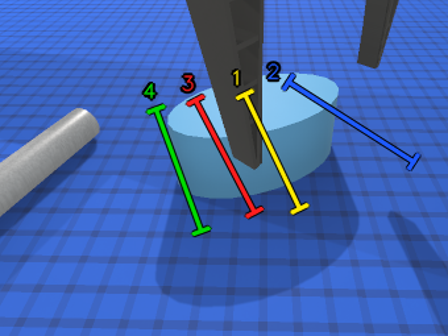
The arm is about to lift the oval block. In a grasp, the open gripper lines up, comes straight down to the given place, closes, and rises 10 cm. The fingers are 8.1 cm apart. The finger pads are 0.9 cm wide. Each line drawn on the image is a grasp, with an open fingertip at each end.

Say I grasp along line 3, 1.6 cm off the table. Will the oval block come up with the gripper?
Yes.
